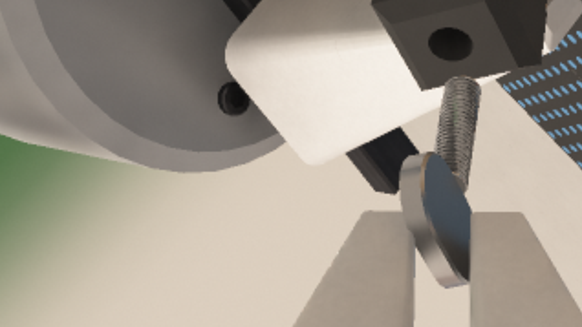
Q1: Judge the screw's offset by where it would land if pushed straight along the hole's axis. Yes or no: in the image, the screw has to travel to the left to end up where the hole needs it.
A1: Yes

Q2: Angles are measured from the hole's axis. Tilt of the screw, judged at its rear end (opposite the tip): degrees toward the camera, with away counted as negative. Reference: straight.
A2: 5°

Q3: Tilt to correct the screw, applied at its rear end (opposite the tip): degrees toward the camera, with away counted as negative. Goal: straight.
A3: -5°
